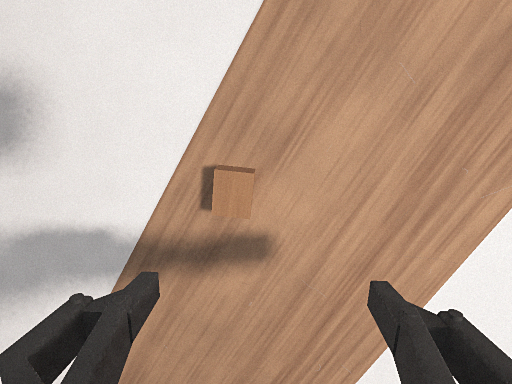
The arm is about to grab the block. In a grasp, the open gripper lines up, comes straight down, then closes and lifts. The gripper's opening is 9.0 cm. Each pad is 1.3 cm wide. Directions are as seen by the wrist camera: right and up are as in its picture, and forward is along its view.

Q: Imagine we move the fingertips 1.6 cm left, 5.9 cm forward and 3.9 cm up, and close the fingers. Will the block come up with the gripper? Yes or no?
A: Yes

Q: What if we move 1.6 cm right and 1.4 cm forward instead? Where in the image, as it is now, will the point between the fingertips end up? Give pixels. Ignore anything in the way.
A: (295, 279)

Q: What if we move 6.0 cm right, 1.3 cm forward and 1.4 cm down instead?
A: (388, 309)
